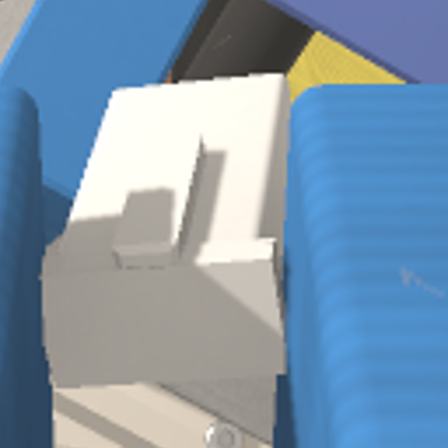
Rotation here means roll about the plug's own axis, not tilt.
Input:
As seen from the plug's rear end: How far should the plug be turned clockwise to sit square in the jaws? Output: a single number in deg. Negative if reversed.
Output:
+10
